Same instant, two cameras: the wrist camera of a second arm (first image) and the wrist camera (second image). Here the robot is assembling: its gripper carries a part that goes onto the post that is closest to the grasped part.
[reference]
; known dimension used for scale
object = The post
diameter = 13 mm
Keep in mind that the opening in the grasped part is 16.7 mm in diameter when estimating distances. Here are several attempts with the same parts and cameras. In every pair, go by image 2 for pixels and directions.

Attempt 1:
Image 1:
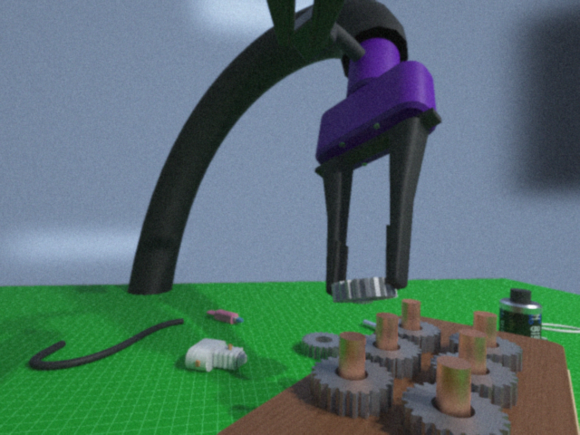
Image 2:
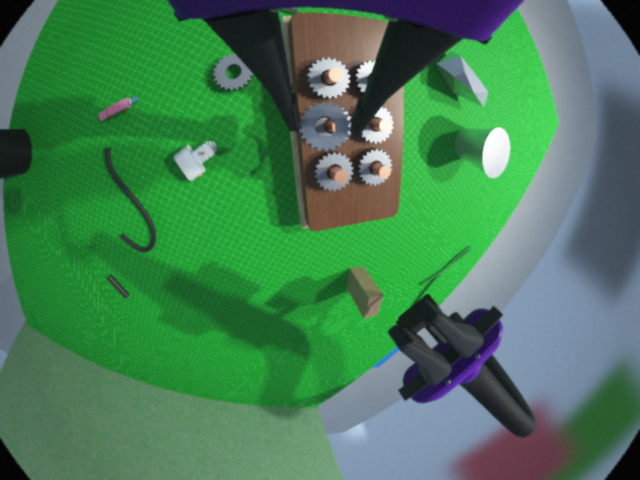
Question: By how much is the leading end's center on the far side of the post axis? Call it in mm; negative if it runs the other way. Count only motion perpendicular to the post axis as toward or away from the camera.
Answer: -15
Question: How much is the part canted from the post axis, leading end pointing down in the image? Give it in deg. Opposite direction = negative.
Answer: 8
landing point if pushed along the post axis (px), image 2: [322, 127]
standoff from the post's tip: 7 mm

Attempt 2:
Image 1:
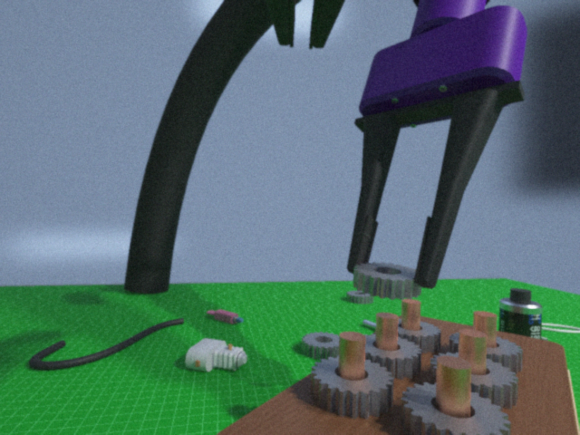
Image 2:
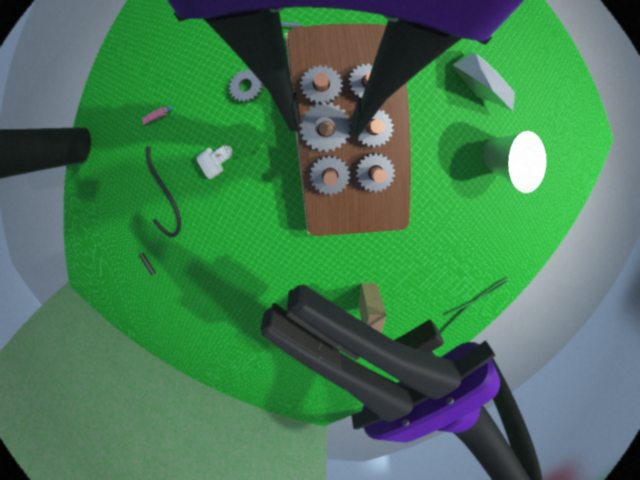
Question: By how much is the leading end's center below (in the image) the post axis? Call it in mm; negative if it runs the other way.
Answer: -1
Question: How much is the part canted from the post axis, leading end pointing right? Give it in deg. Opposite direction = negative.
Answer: -5
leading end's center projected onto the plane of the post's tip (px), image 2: [324, 127]
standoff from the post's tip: 16 mm
